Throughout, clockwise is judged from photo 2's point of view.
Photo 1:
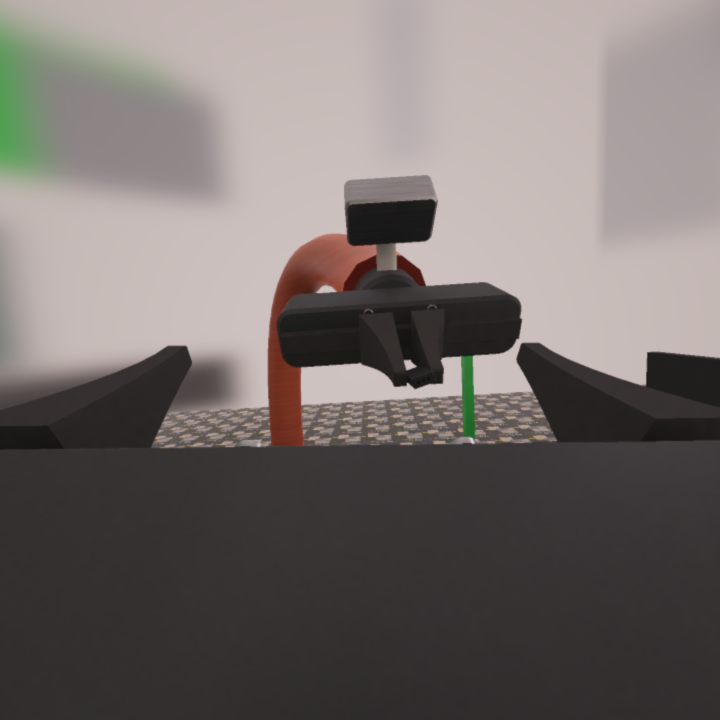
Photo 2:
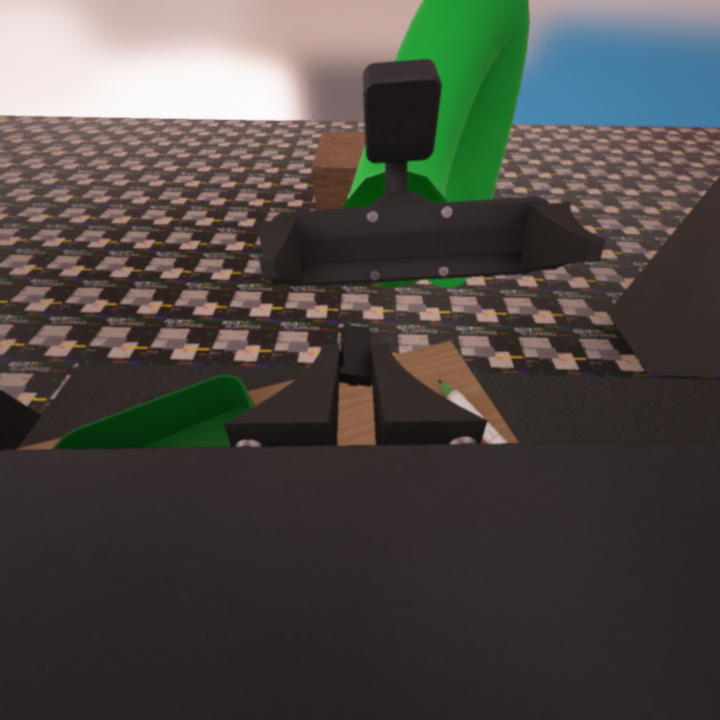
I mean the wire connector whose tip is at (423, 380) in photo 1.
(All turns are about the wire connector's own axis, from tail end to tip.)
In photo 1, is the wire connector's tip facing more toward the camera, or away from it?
toward

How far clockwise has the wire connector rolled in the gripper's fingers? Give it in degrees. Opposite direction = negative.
16.3
